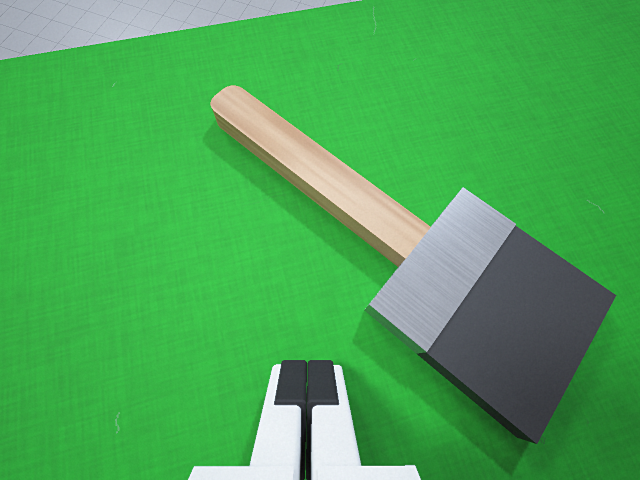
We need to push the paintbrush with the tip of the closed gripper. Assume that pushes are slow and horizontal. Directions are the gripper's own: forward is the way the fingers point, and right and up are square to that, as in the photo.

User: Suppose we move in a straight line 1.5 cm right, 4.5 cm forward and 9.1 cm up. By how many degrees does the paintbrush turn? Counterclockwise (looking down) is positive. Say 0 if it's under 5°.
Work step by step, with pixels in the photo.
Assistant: The push goes from (306, 392) to (342, 152).
In the photo, it goes mostly up.
The center of mass is at (421, 252).
The push's line passes left of the center of mass.
Pushing up, left of the center of mass, turns it clockwise.
Answer: -23
